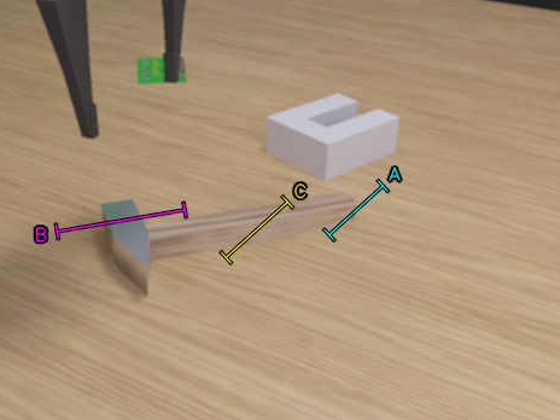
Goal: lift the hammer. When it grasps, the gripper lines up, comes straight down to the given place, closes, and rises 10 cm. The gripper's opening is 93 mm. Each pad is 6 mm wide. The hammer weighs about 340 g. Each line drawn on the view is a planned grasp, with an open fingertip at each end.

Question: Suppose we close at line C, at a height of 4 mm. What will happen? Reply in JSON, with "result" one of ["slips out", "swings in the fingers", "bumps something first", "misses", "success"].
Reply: {"result": "swings in the fingers"}
